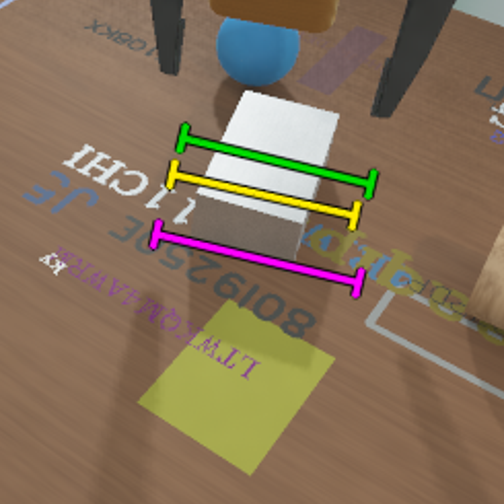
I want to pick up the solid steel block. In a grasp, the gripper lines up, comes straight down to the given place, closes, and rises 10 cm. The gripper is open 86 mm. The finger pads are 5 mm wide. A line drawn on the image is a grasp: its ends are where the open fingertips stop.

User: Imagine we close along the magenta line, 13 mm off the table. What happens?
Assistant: The fingers miss it, and close on air.
